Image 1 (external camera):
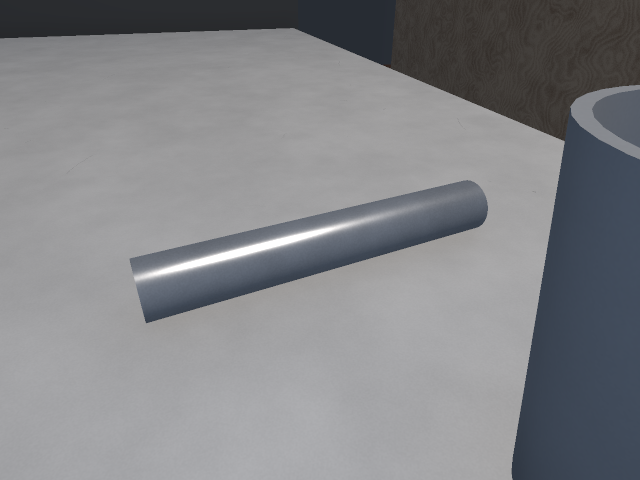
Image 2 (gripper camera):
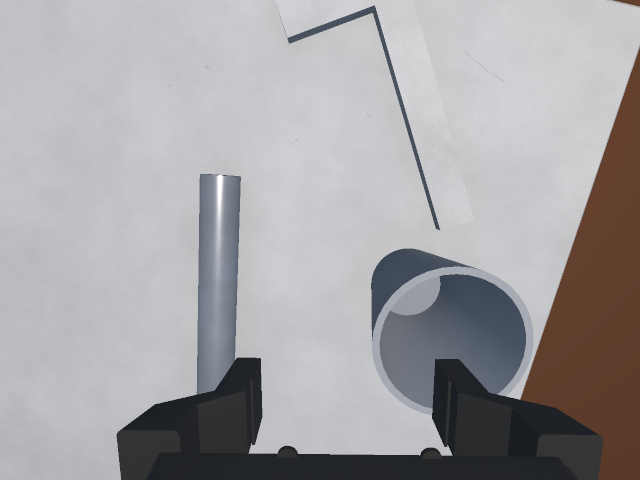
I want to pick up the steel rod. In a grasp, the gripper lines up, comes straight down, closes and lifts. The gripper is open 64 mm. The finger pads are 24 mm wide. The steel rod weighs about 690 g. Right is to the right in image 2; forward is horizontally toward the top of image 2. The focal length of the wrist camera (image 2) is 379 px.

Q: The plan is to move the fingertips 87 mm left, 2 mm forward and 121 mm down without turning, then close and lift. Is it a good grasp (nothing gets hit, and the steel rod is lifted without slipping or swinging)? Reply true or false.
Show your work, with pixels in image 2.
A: Open fingertips: (165, 287) and (257, 287)
Their height above the table: 12 mm
Way in: clear.
The fingers overlap it by 14 mm from their tips.
Width at the pads: 26 mm
Once gripped, the pads press on it head-on.
Weight: about 690 g
Center of mass: (217, 298), 8 mm horizontally from the middle of where it's gripped
The pads can hold that.
Answer: true
